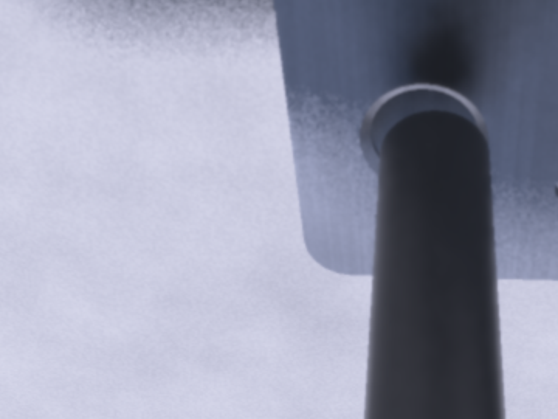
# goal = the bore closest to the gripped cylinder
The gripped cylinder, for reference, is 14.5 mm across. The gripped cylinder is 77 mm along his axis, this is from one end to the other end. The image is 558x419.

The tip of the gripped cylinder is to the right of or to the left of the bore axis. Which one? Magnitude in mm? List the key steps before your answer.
Tip at (434, 149), bore at (424, 141)
Gap along the axis ≈ 7.9 mm
Pushed straight in, it lands at (436, 114)
Its miss has a component of 10.9 px to the right
Scale that way ≈ 7.18 px/mm
Offset = 10.9 / 7.18 = 1.5 mm
=> Right, 1.5 mm
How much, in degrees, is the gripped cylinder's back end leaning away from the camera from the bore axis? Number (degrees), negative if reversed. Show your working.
If it were straight, the gripped cylinder would be seen about 36° from end-on
It's seen about 35° from end-on
Its back end leans 36 - 35 = 1° nearer to the camera, so its tip points further from the camera
=> -1
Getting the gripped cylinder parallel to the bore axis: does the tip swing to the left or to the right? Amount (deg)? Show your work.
Tip at (434, 149)
30 mm back along its center line: (434, 306)
If it were straight, that would be at (425, 310)
The difference has a component of 8.9 px to the right
At about 8.82 px/mm, that's 8.9 / 8.82 = 1.0 mm
Its back end leans asin(1.0 / 30) = 2° that way, so its tip points to the left
=> Right, 2 deg
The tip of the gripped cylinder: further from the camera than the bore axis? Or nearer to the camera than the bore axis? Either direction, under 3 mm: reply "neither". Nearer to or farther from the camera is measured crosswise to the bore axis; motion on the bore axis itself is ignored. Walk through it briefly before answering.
Tip at (434, 149), bore at (424, 141)
Gap along the axis ≈ 7.9 mm
Pushed straight in, it lands at (436, 114)
Its miss has a component of 28.2 px nearer to the camera
Scale that way ≈ 6.09 px/mm
Offset = 28.2 / 6.09 = 4.6 mm
=> Nearer
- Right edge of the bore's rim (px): (478, 145)
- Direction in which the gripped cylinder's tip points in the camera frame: [0.00, -0.76, 0.65]
